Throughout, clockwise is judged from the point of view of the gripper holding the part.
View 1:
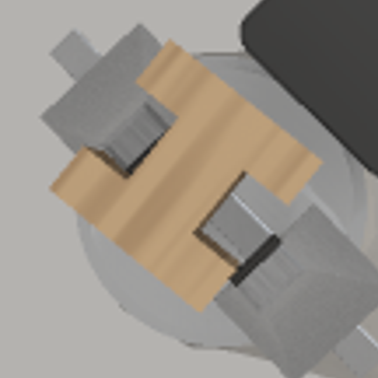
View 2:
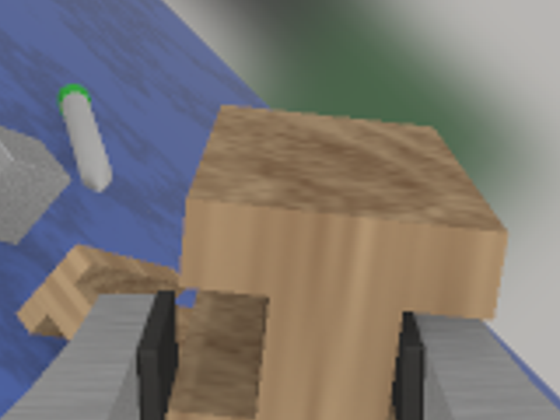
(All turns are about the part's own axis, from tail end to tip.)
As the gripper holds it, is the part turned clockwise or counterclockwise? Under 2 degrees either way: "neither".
clockwise
